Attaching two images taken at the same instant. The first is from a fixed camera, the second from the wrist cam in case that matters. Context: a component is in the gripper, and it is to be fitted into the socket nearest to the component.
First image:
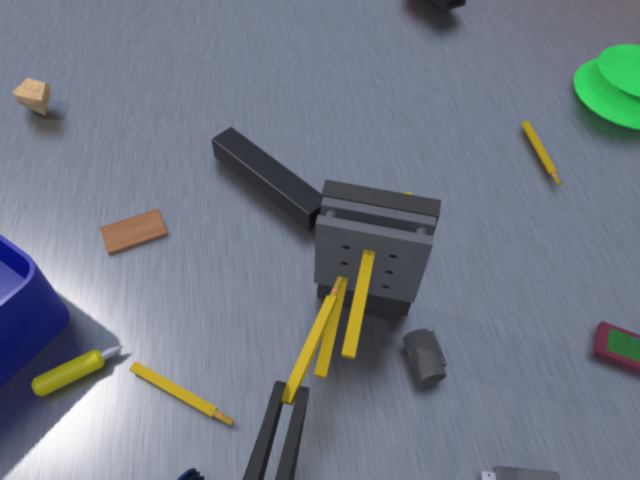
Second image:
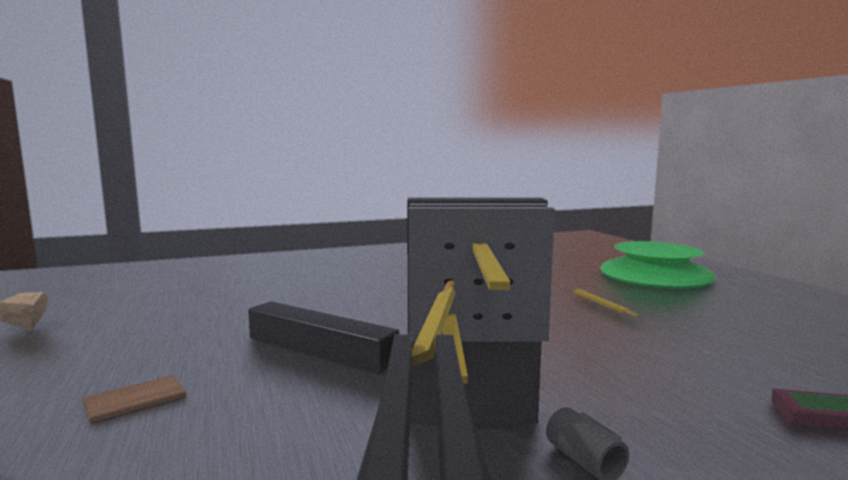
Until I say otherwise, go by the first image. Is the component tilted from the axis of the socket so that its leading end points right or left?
Right
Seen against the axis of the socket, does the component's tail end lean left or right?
Left
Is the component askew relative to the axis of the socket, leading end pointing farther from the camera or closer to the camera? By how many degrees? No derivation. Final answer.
1° closer
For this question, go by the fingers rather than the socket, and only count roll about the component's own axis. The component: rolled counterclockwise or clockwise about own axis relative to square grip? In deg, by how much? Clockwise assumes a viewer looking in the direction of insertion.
27° counterclockwise
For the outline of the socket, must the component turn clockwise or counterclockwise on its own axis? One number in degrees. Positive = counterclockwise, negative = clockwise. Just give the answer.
-27
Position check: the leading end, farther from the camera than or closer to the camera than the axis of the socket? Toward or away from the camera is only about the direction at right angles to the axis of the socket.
Closer
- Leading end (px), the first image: (340, 278)
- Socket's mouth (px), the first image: (344, 263)
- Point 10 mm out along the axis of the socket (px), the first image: (340, 279)
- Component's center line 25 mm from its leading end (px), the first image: (322, 320)
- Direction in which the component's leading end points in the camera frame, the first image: [0.37, -0.75, 0.55]
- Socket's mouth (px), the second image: (449, 281)
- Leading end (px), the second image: (450, 284)
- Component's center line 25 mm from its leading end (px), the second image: (442, 304)
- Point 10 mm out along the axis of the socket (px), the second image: (450, 289)
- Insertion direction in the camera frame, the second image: [0.00, -0.19, 0.98]
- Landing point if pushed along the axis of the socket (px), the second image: (449, 276)
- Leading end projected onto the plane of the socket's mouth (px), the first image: (344, 261)
